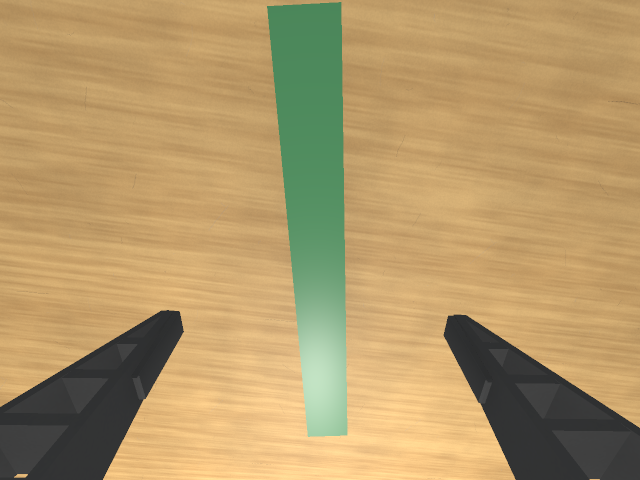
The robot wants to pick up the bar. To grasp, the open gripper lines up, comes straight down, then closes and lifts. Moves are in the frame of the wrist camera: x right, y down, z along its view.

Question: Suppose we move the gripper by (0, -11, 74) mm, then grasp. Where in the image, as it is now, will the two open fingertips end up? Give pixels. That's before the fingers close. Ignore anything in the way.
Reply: (239, 269) and (394, 271)

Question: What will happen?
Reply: It's held firmly, and lifts cleanly.

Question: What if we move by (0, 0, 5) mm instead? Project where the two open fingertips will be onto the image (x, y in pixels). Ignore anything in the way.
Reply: (188, 317) and (439, 320)
